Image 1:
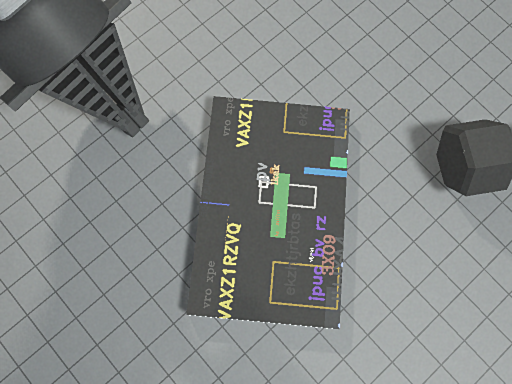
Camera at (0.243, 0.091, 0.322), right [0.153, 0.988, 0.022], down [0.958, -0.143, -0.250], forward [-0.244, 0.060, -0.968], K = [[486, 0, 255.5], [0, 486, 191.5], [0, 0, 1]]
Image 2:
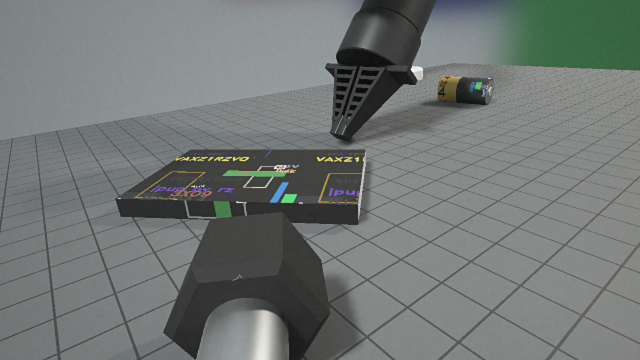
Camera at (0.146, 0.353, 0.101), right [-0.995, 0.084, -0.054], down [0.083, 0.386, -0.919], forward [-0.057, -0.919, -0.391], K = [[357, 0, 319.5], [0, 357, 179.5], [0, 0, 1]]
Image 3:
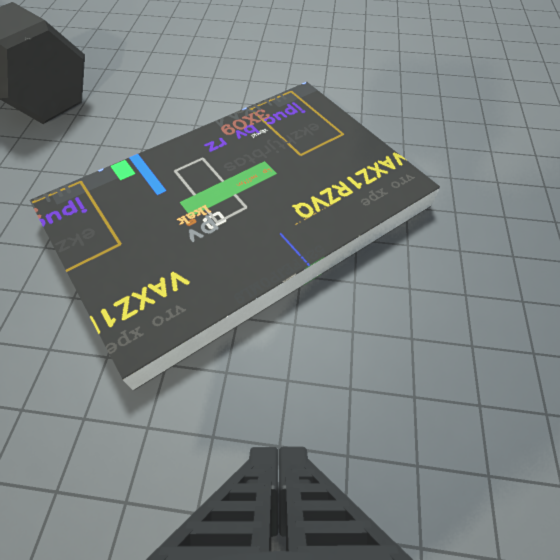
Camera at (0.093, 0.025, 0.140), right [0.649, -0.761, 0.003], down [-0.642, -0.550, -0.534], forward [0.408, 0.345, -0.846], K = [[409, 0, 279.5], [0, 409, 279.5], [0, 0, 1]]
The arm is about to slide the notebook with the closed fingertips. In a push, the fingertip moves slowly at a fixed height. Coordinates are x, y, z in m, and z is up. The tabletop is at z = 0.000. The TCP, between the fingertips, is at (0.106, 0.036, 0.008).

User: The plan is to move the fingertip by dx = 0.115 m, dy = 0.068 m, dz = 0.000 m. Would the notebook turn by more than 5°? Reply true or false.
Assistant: true
